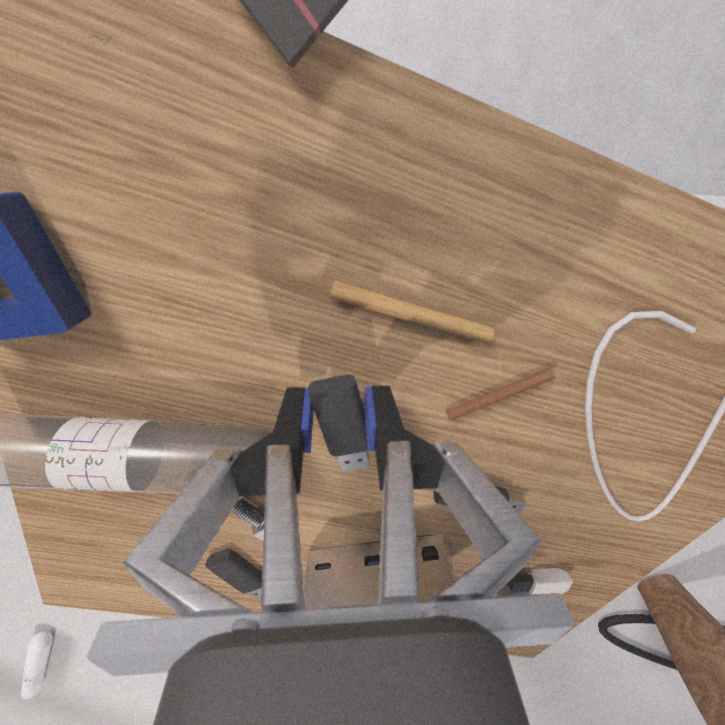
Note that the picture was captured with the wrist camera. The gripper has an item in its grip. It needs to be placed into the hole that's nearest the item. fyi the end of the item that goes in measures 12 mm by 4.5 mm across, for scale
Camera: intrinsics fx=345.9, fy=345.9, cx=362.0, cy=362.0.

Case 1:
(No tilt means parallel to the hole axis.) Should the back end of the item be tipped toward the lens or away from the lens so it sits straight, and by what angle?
Away from the lens, 4°
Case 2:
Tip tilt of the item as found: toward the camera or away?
As found, the tip is tilted 4° away from the camera.
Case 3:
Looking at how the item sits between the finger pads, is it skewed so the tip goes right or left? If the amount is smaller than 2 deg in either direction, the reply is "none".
right
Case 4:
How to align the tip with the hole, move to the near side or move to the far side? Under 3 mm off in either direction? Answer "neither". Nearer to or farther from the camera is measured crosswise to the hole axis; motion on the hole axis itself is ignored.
neither
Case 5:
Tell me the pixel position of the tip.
[355, 465]
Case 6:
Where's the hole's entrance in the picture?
[375, 559]
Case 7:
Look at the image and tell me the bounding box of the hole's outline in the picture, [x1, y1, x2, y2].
[364, 553, 388, 566]
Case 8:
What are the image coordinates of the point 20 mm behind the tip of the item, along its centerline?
[346, 433]
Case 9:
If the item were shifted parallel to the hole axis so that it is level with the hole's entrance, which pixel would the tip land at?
[380, 560]
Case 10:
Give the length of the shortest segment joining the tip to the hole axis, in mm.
2
